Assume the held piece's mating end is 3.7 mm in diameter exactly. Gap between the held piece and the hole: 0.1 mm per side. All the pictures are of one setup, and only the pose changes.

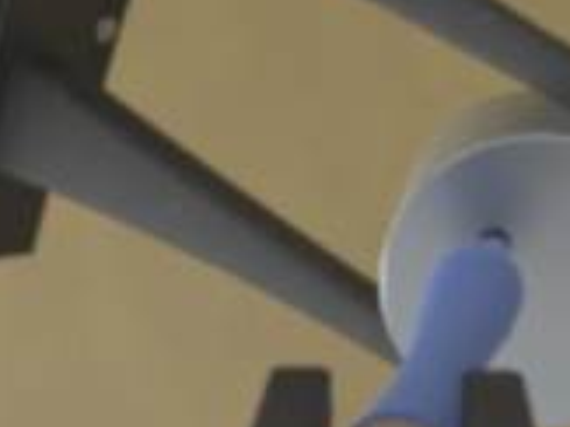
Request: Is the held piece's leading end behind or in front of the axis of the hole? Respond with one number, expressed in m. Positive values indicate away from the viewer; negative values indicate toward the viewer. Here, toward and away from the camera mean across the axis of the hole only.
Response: 0.000
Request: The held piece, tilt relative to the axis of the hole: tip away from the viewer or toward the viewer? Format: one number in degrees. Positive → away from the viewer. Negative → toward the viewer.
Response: -5.7
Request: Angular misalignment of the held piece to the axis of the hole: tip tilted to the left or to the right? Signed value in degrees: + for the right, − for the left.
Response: 7.7
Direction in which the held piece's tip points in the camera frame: [0.19, -0.25, 0.95]

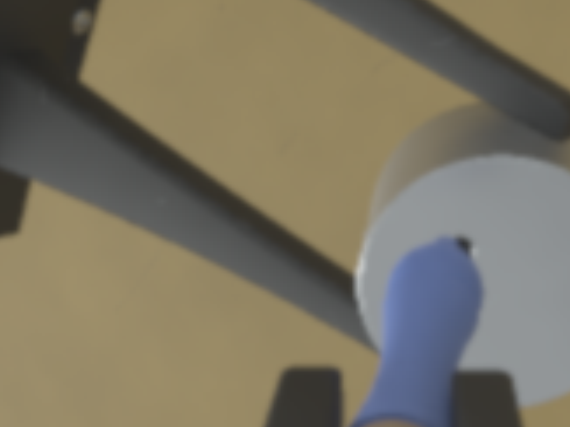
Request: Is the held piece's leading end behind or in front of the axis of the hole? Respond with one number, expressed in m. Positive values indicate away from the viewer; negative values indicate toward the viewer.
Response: -0.009
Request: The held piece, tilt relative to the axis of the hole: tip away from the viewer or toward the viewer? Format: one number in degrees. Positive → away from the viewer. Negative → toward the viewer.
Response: -0.6
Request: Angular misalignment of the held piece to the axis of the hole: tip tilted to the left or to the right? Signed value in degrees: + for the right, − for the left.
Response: 4.1
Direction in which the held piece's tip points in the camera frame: [0.07, -0.26, 0.96]

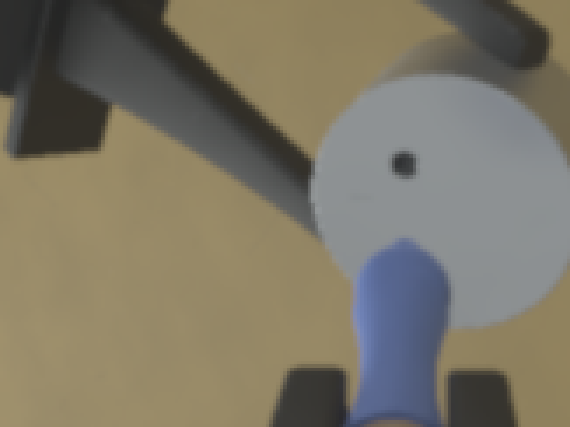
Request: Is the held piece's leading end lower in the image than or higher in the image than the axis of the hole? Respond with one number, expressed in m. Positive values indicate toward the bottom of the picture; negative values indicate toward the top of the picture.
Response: 0.000
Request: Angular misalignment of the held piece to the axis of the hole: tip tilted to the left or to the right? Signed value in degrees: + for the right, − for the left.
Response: -14.0
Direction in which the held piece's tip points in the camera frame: [-0.04, -0.25, 0.97]
